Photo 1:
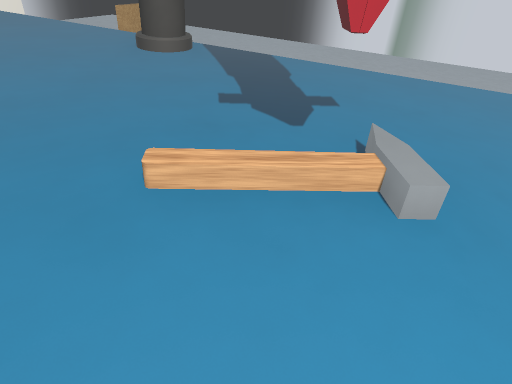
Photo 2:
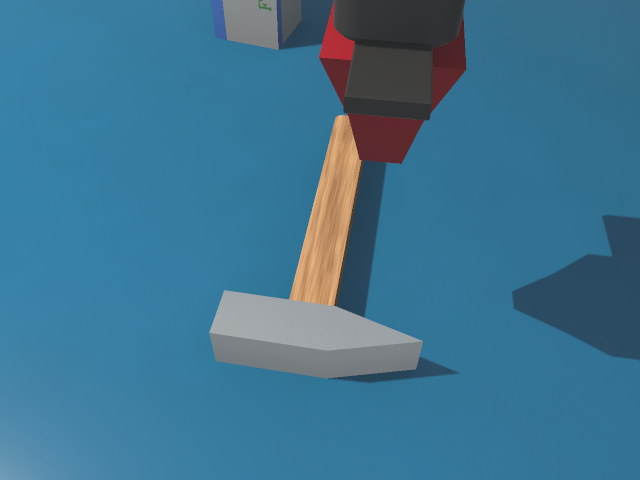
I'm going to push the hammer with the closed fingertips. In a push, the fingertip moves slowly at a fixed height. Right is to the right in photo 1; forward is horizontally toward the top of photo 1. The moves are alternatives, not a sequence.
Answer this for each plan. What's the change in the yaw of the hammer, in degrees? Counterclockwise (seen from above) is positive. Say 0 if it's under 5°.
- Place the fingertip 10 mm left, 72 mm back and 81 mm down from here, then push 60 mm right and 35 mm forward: 30
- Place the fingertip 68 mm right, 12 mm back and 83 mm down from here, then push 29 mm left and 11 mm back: 0
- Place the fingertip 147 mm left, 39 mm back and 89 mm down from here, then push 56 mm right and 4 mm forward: 0
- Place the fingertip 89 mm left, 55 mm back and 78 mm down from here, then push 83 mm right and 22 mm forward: -14
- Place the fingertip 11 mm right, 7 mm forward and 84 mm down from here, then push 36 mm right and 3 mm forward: -29
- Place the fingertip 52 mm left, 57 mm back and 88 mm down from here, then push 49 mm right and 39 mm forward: -33
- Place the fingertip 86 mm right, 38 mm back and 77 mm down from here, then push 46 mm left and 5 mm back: -19
